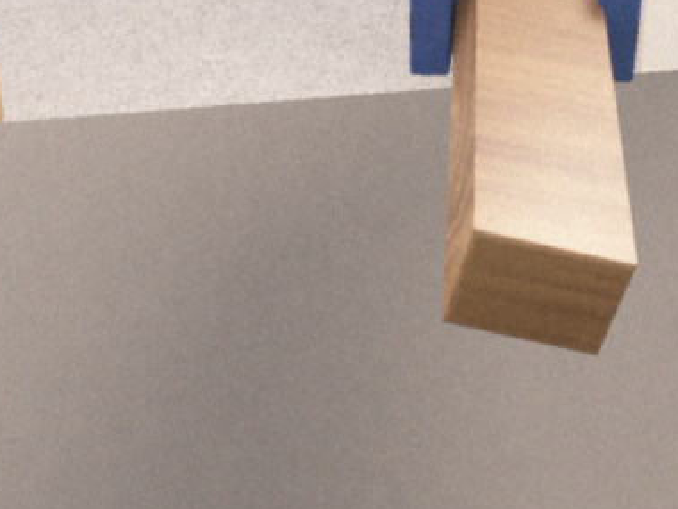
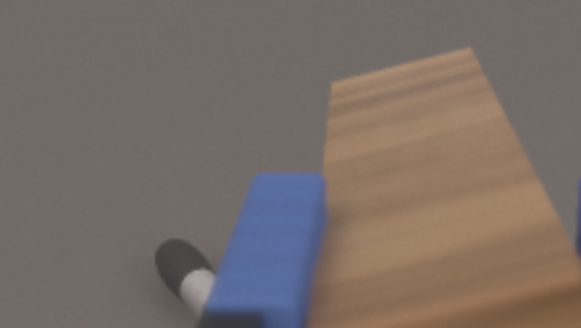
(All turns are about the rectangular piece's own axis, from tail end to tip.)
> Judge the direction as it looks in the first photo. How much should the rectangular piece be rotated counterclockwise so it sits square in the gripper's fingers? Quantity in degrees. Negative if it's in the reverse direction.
14
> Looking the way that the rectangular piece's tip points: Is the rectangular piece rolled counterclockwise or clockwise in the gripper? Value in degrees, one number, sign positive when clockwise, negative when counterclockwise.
-14
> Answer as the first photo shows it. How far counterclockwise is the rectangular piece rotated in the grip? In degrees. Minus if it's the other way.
-14
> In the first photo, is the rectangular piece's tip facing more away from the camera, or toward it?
toward
